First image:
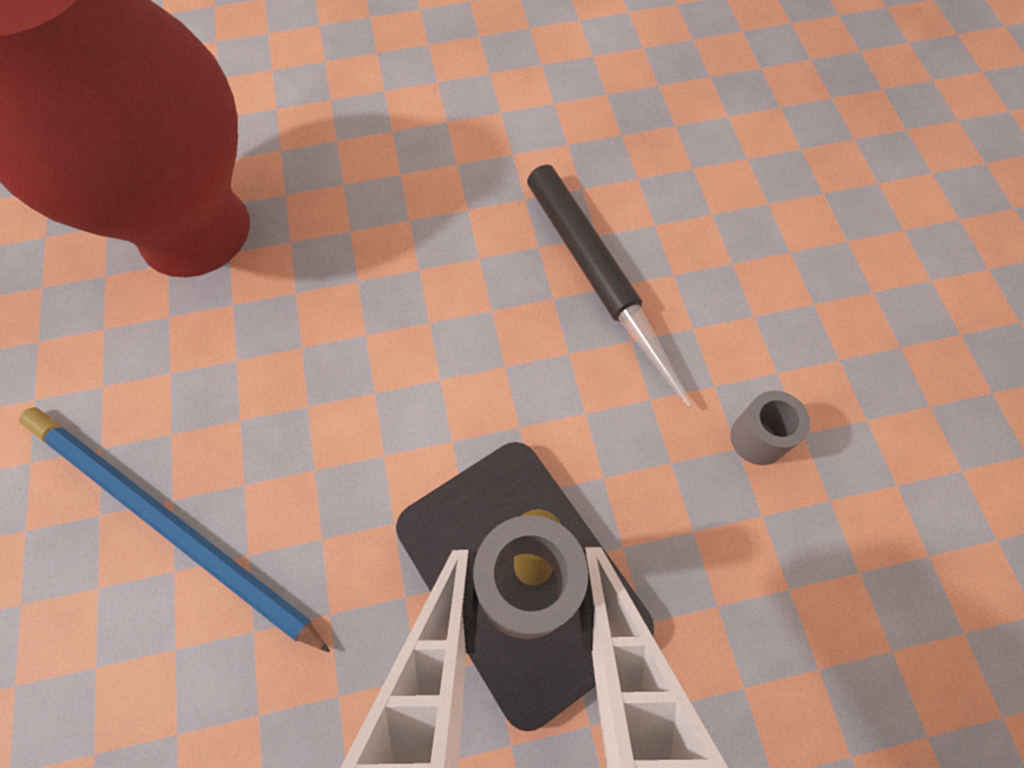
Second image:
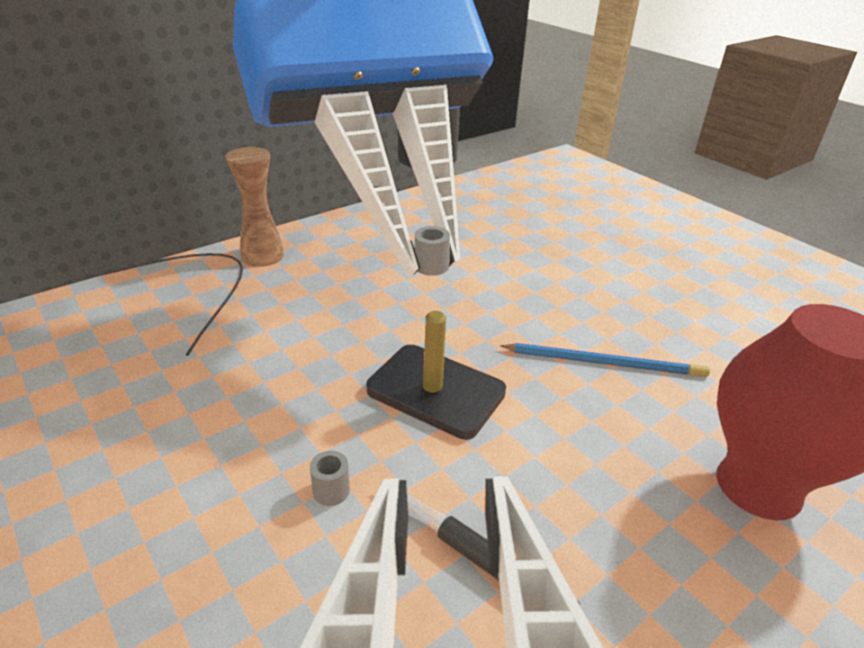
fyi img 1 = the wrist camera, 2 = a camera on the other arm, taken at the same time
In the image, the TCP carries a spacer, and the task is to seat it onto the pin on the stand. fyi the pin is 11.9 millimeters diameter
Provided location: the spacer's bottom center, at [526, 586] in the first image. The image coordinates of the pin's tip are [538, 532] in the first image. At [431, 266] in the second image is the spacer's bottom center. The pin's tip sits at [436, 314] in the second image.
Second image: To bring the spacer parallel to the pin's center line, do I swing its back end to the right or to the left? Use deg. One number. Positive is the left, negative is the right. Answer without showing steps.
-1
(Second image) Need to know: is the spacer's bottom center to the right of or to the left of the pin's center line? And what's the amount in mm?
Left, 3.5 mm
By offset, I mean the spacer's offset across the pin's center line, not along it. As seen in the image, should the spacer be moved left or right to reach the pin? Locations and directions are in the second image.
Right
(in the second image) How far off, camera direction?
14.5 mm too far from the camera.
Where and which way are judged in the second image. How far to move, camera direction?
14.5 mm toward the camera.
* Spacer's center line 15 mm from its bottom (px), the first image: [529, 576]
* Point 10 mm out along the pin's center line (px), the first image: [540, 524]
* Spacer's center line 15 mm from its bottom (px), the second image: [432, 243]
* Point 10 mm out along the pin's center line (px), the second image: [436, 299]
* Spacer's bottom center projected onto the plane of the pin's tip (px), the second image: [430, 299]
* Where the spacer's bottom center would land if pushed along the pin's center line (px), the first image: [525, 597]
